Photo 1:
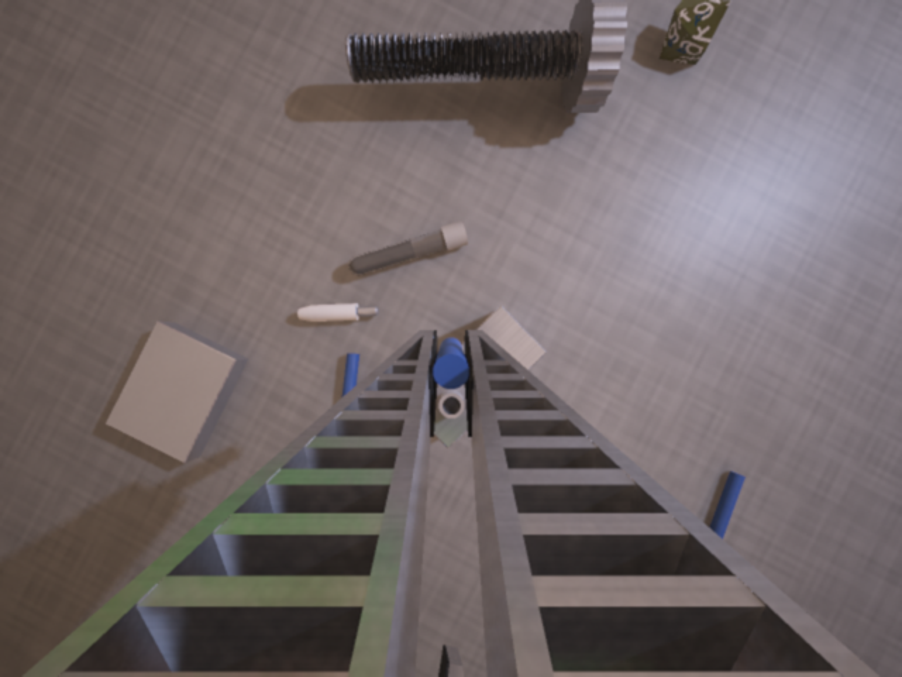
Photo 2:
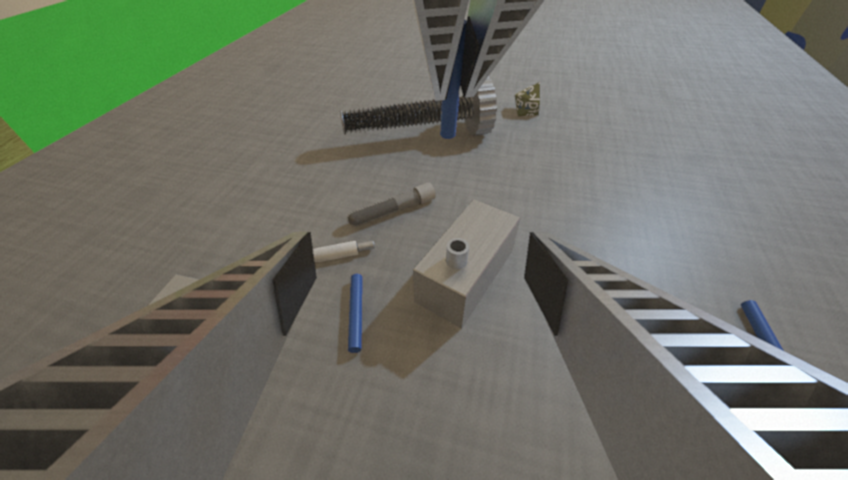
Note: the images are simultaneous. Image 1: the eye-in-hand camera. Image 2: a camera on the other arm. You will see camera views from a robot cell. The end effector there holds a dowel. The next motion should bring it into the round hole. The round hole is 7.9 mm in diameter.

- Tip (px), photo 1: [450, 348]
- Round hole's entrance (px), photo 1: [451, 405]
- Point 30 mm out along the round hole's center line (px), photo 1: [451, 419]
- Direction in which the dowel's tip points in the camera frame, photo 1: [0.00, -0.07, 1.00]
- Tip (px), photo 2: [447, 134]
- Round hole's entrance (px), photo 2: [457, 245]
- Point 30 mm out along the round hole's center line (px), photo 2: [462, 198]
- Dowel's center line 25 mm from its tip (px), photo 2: [452, 79]
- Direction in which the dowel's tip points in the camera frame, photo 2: [-0.01, 0.62, 0.78]
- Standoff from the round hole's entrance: 45.9 mm
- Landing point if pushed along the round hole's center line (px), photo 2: [444, 211]
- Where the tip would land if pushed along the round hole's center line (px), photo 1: [450, 347]
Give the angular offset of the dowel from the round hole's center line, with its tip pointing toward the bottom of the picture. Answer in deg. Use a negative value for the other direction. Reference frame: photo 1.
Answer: -5
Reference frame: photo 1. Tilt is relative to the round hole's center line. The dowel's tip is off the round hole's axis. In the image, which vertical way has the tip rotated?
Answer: Up
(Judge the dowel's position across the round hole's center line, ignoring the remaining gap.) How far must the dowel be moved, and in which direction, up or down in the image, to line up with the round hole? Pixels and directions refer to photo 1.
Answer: 25.3 mm down
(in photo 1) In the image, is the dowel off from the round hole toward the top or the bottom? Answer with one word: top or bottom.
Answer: top
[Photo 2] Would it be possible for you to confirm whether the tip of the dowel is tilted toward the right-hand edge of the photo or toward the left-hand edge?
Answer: It is tilted toward the left-hand edge.
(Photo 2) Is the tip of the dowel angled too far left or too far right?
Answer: Too far left
